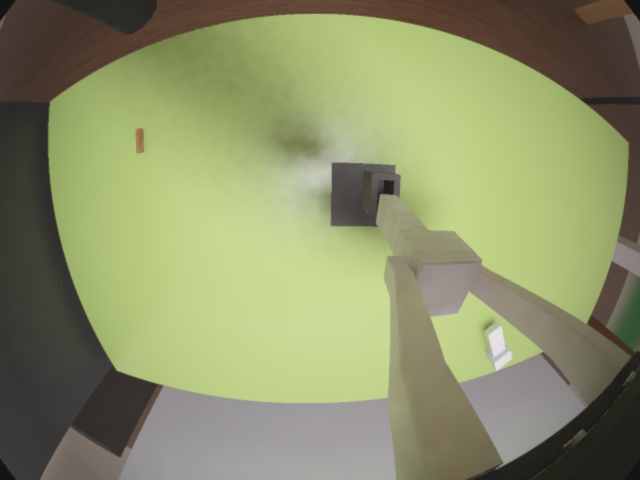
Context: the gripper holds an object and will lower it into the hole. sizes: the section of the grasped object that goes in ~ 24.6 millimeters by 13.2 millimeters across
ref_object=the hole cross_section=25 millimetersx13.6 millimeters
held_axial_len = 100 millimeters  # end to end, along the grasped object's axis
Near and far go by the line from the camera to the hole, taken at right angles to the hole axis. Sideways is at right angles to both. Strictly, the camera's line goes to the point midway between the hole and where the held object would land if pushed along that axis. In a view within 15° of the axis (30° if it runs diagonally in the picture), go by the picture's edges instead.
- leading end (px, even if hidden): [385, 208]
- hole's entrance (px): [385, 195]
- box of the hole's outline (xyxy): [376, 179, 394, 210]
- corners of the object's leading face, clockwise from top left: [380, 195], [394, 195], [389, 221], [376, 221]
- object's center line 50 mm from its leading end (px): [407, 239]
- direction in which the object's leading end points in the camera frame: [-0.05, -0.49, 0.87]
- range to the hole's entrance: 19.7 cm
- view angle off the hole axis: 19°
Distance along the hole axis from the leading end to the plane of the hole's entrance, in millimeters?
Hard to tell from this far: about 0 to 17 mm. A closer look would settle it.
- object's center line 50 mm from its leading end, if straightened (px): [408, 225]
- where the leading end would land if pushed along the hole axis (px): [384, 208]
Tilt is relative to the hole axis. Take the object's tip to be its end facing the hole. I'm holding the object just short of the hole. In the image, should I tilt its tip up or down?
Down
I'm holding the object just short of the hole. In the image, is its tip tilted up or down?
Up
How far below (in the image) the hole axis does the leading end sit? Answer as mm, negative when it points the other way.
+9.2
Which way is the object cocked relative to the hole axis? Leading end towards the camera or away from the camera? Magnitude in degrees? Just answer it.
towards, 6°
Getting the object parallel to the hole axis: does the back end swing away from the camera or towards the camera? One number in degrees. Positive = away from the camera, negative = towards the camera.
-6
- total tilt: 11°
